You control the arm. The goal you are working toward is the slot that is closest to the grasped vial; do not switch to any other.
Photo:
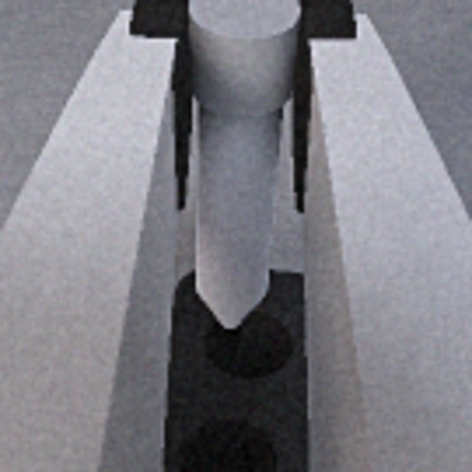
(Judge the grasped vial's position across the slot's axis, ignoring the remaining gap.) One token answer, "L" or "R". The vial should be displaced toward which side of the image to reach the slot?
R
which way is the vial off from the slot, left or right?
left
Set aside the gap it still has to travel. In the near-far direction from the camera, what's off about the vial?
It's too near the camera.
